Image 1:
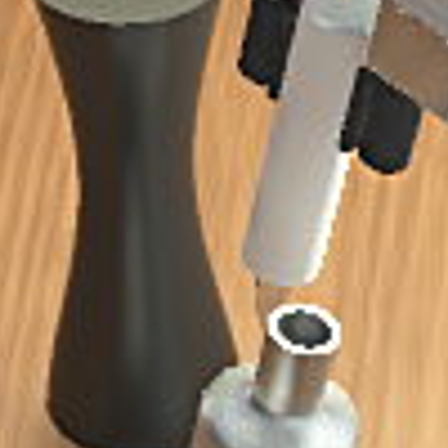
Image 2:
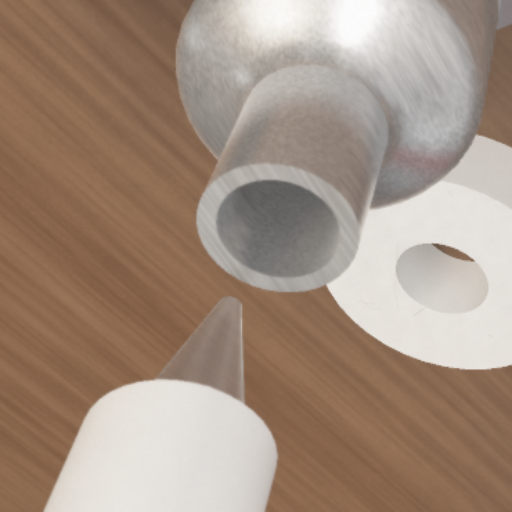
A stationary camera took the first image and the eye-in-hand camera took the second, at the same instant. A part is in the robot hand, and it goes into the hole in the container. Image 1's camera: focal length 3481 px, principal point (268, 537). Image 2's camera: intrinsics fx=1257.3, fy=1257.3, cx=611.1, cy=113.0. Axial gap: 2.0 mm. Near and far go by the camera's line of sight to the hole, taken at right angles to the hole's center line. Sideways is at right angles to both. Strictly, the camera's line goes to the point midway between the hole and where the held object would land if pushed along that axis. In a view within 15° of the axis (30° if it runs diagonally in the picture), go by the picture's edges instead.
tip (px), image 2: (230, 304)
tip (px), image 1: (264, 322)
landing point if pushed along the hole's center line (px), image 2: (235, 290)
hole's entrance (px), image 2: (278, 230)
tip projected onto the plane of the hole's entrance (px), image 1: (262, 330)
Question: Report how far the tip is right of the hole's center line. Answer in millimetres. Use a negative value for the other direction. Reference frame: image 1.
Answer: -7.9
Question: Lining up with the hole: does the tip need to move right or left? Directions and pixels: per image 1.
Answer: right
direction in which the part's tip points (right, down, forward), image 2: [-0.02, -0.55, 0.84]
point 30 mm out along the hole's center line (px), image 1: (334, 213)
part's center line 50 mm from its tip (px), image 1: (314, 127)
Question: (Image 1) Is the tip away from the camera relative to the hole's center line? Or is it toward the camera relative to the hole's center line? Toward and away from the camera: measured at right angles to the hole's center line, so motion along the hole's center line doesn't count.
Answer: toward
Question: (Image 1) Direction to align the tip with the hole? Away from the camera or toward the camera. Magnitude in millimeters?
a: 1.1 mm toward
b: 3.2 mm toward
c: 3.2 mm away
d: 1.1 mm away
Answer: c
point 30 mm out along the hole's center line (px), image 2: (180, 497)
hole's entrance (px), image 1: (304, 329)
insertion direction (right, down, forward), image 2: [0.00, -0.53, 0.85]
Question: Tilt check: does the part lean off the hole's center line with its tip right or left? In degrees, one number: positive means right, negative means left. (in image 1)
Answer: 0
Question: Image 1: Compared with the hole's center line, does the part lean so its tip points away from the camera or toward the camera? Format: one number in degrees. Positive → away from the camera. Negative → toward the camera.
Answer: 1
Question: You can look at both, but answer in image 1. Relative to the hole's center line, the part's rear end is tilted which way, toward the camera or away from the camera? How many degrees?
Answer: toward, 1 deg
